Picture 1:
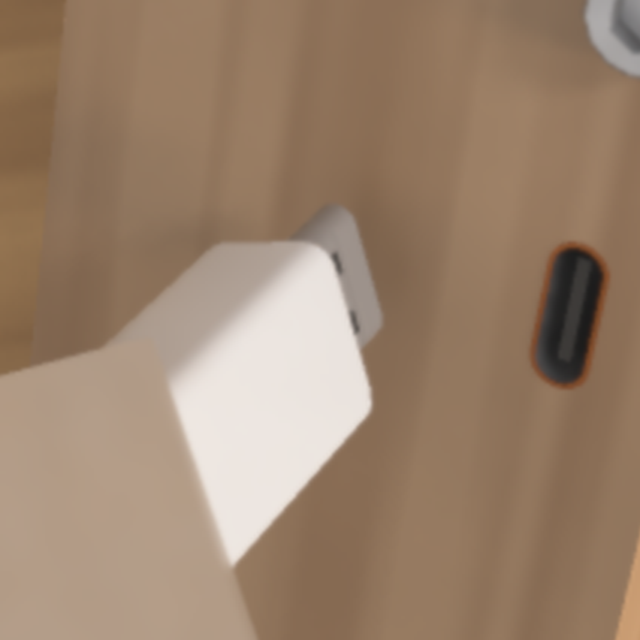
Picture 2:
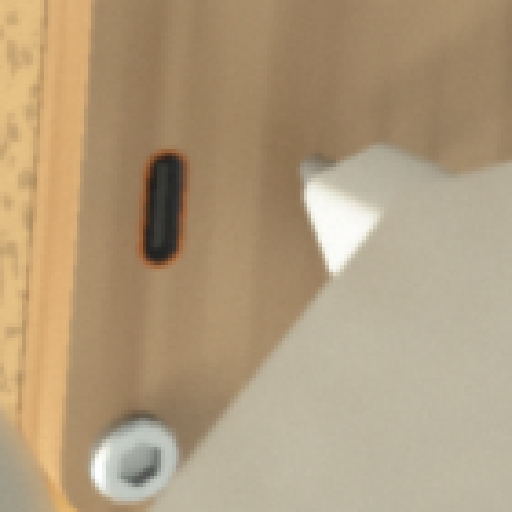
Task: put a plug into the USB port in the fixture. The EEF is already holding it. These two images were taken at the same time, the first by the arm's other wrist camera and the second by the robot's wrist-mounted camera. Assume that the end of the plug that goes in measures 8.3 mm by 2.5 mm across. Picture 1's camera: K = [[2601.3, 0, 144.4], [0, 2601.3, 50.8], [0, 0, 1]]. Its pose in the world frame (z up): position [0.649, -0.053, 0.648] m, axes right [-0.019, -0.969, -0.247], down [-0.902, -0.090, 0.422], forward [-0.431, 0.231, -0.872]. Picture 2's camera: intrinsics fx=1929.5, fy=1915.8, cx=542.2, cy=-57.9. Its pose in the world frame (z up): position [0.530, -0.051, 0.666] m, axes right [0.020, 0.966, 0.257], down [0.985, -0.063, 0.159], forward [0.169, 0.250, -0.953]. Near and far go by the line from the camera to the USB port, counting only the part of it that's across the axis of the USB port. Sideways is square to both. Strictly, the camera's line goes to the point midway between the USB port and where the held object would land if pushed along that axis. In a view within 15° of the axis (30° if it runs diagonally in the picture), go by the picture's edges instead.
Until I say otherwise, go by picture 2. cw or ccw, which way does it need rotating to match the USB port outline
cw

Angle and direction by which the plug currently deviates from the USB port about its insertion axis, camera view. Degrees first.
24° counterclockwise

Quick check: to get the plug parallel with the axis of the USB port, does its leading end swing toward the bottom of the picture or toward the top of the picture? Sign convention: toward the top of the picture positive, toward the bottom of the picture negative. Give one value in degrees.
3

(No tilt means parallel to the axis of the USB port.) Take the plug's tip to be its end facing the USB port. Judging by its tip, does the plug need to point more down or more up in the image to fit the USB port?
up

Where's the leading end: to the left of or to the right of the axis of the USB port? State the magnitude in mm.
12.2 mm right

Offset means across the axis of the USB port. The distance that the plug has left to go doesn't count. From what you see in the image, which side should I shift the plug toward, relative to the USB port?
The left
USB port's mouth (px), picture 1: [569, 316]
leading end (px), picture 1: [351, 267]
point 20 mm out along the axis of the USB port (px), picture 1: [416, 491]
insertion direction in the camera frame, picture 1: [0.50, -0.35, 0.79]
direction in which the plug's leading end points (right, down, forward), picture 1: [0.52, -0.40, 0.76]
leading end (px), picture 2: [325, 201]
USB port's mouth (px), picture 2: [163, 208]
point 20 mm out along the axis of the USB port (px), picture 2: [267, 294]
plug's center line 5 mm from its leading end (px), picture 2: [353, 215]
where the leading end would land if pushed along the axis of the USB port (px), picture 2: [312, 192]
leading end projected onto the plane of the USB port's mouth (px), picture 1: [370, 249]

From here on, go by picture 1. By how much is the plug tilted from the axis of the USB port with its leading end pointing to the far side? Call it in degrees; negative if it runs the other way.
-3

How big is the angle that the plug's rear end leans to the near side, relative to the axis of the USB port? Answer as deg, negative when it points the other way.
-3
